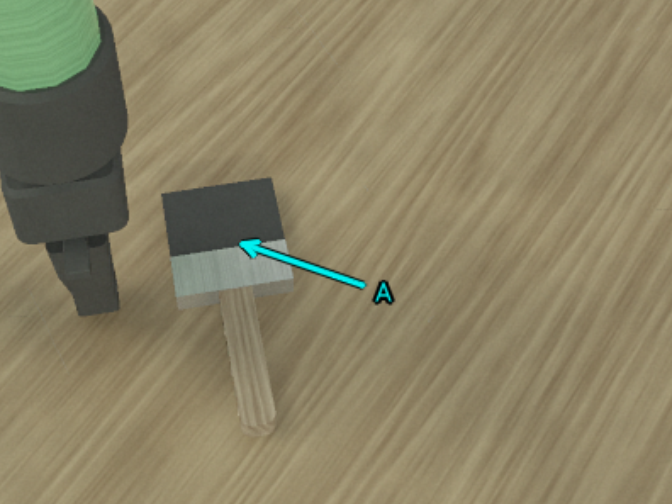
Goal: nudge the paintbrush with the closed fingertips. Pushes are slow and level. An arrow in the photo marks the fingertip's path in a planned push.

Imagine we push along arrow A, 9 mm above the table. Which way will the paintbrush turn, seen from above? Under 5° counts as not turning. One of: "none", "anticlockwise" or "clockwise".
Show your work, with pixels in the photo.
The push goes from [362, 285] to [243, 244].
In the photo, it goes mostly left.
The center of mass is at [232, 277].
The push's line passes above the center of mass.
Pushing left, above the center of mass, turns it counterclockwise.
Answer: anticlockwise
